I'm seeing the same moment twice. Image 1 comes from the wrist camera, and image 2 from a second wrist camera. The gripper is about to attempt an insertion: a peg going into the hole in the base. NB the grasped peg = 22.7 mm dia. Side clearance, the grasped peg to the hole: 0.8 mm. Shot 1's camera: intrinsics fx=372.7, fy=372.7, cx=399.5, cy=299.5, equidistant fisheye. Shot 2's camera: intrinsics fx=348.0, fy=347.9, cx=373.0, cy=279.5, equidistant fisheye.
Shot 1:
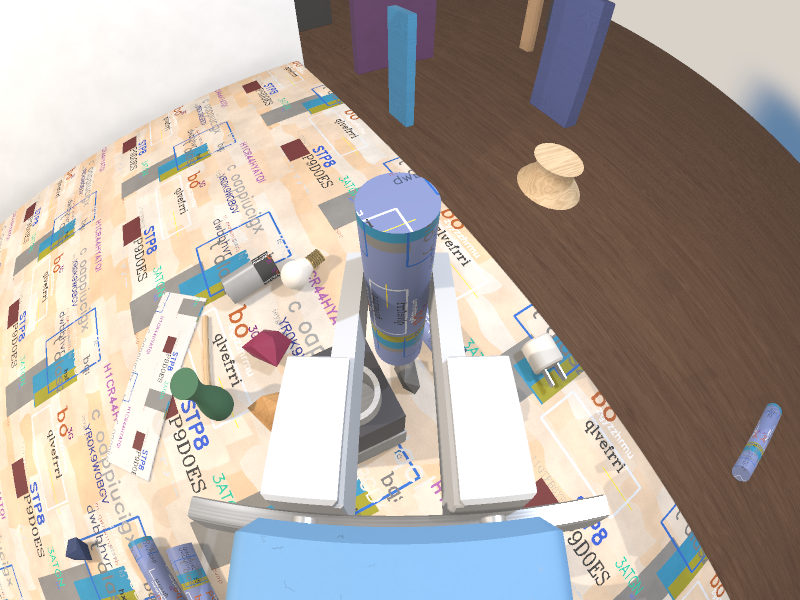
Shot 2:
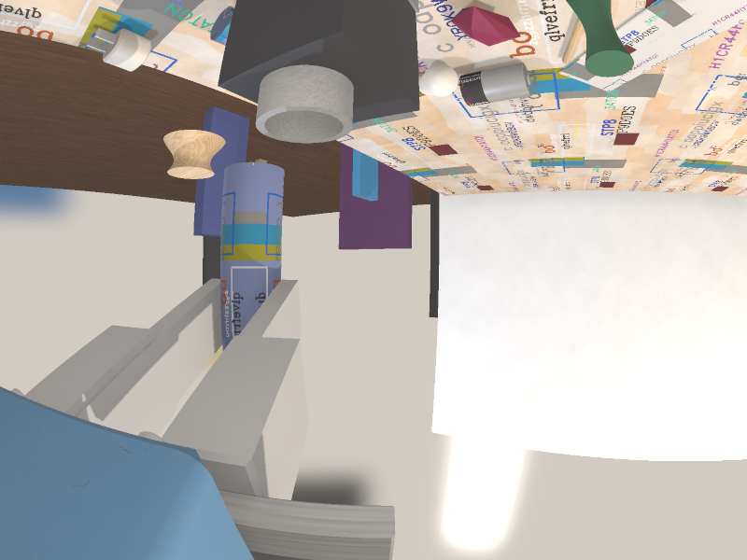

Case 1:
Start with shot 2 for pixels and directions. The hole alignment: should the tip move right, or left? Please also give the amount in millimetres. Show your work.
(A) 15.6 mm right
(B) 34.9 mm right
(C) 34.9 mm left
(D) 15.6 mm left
Tip at (254, 170), hole at (303, 126)
Gap along the axis ≈ 7.1 mm
Pushed straight in, it lands at (255, 153)
Its miss has a component of 45.3 px left
Scale that way ≈ 2.9 px/mm
Offset = 45.3 / 2.9 = 15.6 mm
Answer: A

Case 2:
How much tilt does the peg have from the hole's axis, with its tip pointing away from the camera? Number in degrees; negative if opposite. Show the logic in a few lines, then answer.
If it were straight, the peg would be seen about 75° from end-on
It's seen about 75° from end-on
Its tail end leans 75 - 75 = 0°
Answer: 0

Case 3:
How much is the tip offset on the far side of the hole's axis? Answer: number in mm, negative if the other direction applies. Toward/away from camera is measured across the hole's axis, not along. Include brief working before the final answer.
Shot 2: tip at (254, 170), hole at (303, 126)
Shot 1: tip at (398, 343), hole at (349, 391)
Let g be the gap along the axis, d the offset away from shot 2's camera, and s the offset to the right in shot 2
s ≈ -15.6 mm
In shot 2 it looks 16.9 mm out along the axis: 0.92 g + 0.38 d + 0.03 s = 16.9
In shot 1 it looks 30.7 mm across the axis (right is positive): 0.69 d - 0.72 s = 30.7
Solving: g = 7.2 mm, d = 28.2 mm
Answer: 28.2
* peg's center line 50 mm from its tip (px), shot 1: (398, 289)
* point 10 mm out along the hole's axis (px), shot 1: (346, 385)
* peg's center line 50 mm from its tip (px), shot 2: (251, 305)
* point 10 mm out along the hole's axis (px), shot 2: (301, 157)
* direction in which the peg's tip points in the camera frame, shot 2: [0.01, -1.00, -0.04]
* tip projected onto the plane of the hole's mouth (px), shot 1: (398, 349)

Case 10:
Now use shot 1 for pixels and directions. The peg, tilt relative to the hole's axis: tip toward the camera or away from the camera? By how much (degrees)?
0°

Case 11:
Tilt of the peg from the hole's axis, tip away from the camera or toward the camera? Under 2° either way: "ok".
ok

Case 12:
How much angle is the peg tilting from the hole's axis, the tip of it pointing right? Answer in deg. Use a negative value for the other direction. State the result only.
0

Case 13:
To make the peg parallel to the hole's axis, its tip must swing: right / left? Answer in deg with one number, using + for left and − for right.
0
